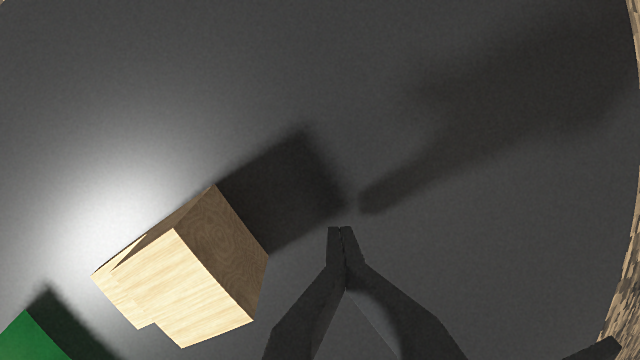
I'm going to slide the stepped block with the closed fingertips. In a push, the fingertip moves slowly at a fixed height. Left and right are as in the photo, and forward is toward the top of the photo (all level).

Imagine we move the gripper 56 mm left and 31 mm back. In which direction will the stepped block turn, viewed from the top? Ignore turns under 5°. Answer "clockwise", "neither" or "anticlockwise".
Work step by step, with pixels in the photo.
The push goes from [339, 239] to [221, 293].
In the photo, it goes mostly left.
The center of mass is at [178, 271].
The push's line passes below the center of mass.
Pushing left, below the center of mass, turns it clockwise.
Answer: clockwise
